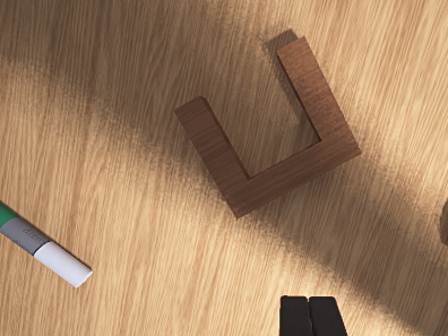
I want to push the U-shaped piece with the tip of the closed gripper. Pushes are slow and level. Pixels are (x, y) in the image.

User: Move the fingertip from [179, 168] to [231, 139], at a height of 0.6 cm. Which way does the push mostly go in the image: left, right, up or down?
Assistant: right

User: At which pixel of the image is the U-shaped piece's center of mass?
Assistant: [274, 142]

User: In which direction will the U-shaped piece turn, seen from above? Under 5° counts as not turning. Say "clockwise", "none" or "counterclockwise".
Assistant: clockwise
